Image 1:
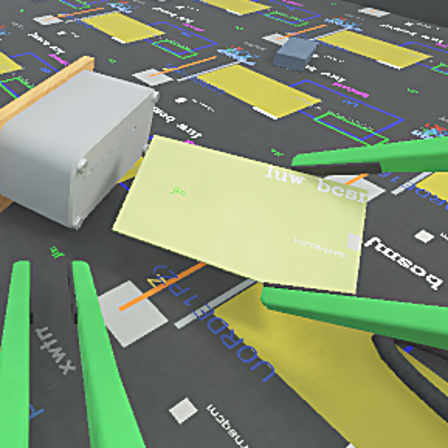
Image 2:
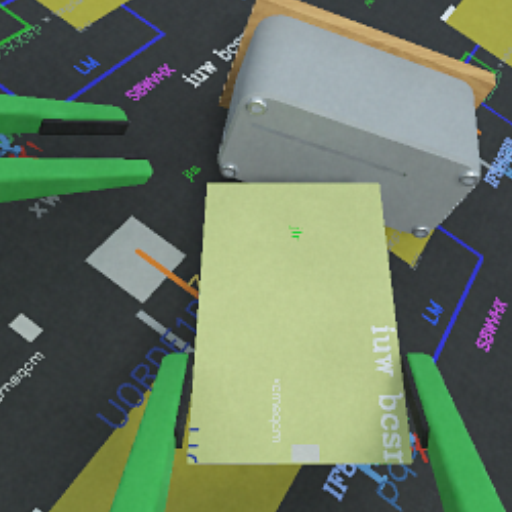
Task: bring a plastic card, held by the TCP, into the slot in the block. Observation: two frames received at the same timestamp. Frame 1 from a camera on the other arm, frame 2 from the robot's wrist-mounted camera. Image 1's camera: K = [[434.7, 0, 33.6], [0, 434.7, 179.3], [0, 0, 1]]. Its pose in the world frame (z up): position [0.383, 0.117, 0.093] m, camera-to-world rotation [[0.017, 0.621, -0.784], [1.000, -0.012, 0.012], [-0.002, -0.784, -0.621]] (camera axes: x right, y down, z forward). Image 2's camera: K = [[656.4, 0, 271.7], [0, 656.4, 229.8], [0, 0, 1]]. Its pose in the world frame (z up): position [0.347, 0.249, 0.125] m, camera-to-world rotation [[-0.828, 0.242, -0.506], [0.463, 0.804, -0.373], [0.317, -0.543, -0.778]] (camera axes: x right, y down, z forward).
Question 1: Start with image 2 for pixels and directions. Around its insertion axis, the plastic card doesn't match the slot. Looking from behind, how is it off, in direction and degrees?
Counter-clockwise by 18°

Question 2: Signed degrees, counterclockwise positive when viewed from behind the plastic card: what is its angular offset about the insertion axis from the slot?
+18

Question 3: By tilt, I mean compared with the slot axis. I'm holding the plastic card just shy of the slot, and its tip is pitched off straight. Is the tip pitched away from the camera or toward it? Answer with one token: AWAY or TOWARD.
TOWARD

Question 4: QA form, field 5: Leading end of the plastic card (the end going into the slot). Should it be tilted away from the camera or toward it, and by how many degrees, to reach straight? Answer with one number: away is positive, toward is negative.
2°

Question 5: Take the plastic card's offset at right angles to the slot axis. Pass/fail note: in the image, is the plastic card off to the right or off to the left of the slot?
Off to the left

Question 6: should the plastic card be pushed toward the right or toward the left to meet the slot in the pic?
toward the right

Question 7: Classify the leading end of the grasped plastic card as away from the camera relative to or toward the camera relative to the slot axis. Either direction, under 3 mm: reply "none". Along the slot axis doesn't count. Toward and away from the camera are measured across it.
none
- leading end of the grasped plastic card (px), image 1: (134,179)
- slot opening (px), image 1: (110,151)
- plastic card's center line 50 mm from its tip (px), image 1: (255,216)
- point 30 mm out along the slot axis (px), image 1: (171,174)
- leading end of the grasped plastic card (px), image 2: (293,183)
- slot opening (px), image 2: (330,150)
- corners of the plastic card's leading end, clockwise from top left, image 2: (211,183), (374,183), (374,184), (211,184)
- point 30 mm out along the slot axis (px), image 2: (323,221)
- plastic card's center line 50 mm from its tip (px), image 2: (296,327)
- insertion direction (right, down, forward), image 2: [0.12, -0.79, 0.60]
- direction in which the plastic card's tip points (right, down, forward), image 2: [0.00, -0.82, 0.57]
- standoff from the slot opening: 18 mm
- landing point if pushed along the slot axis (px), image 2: (298,144)
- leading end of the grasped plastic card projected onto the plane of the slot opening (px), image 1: (99,165)
